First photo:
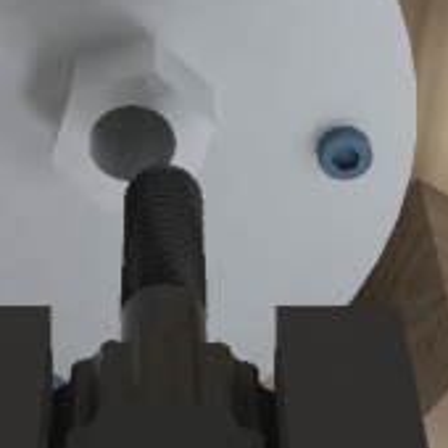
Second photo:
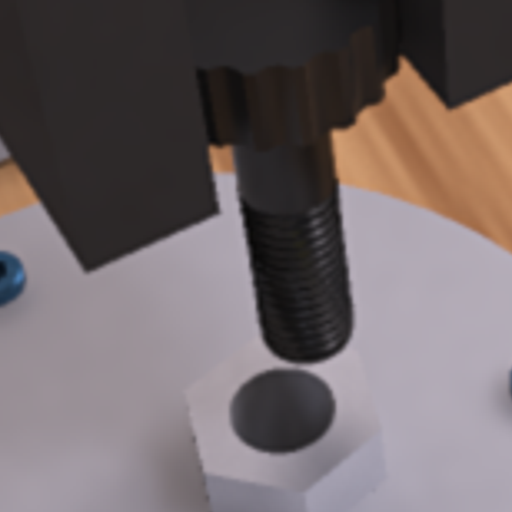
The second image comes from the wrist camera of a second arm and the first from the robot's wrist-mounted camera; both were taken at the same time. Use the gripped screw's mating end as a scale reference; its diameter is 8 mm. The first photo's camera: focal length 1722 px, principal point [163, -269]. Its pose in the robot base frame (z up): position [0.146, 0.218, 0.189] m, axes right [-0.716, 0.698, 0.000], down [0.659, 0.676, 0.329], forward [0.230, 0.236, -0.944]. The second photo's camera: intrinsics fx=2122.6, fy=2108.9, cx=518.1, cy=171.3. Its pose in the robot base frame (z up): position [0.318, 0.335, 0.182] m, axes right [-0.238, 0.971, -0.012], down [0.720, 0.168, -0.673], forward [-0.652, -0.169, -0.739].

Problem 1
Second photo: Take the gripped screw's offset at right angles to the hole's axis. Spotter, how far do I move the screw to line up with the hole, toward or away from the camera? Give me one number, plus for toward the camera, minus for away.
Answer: +1.1 mm
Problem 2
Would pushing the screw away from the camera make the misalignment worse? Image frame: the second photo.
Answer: Yes
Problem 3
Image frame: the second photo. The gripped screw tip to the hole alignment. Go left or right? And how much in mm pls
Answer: 3.1 mm left
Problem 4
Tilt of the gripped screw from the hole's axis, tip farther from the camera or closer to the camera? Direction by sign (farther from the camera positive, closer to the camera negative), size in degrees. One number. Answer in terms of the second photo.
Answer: 0.0
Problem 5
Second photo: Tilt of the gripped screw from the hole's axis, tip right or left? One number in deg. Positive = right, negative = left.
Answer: 0.0
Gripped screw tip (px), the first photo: [163, 196]
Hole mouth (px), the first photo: [132, 143]
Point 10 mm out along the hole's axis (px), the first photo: [130, 199]
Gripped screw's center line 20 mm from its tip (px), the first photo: [163, 327]
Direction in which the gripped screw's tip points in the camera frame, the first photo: [0.00, -0.33, 0.94]
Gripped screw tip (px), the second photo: [308, 330]
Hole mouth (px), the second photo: [282, 410]
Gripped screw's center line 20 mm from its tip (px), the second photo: [285, 170]
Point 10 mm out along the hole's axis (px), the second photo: [271, 339]
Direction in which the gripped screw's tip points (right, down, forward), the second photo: [0.01, 0.67, 0.74]
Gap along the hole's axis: 9.2 mm
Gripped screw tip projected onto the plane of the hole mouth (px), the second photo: [317, 394]
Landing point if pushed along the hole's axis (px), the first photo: [163, 145]
